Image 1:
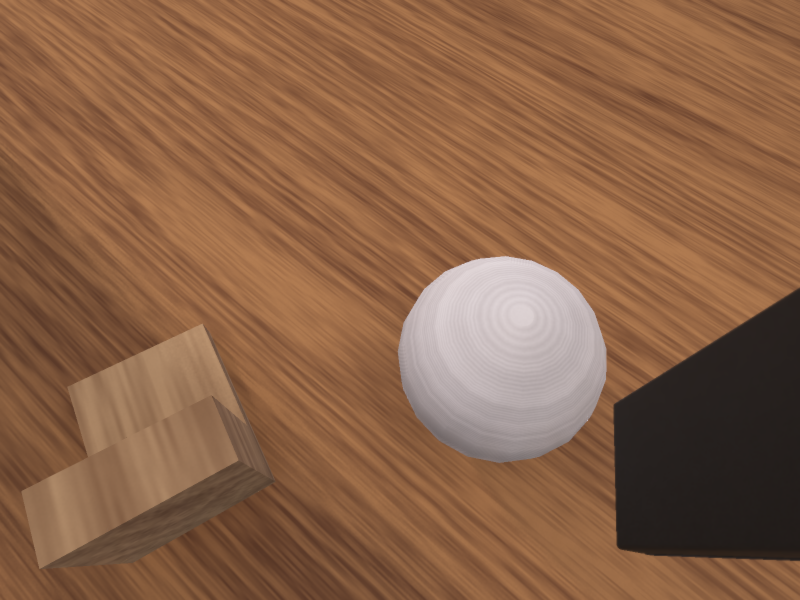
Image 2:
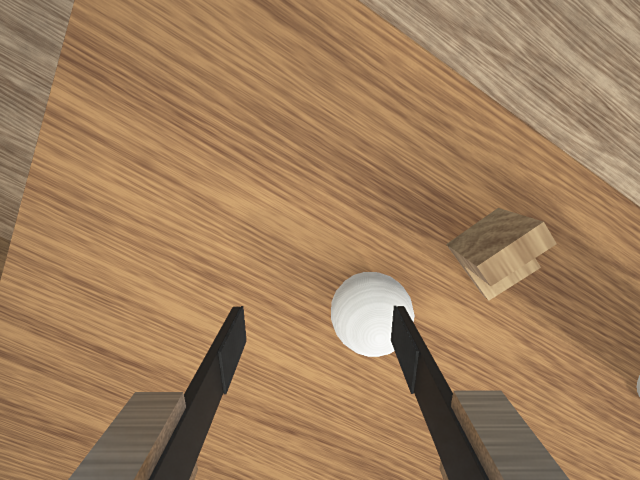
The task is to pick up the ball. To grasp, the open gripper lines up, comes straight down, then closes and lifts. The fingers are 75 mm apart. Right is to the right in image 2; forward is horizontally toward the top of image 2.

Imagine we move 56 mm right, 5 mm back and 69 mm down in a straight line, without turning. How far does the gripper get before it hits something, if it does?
All the way
